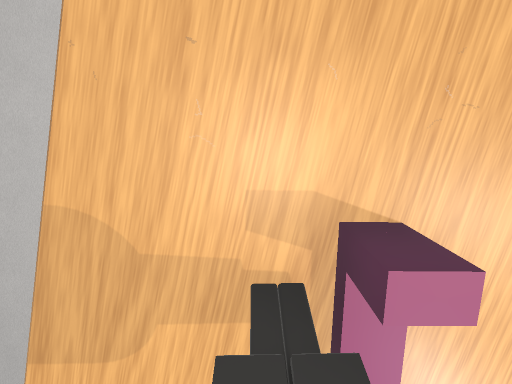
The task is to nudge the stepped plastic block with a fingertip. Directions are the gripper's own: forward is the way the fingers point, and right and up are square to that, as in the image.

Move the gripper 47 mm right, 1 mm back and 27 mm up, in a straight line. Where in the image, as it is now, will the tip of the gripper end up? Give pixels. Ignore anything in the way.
[386, 253]

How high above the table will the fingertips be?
11 mm

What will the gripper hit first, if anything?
The stepped plastic block
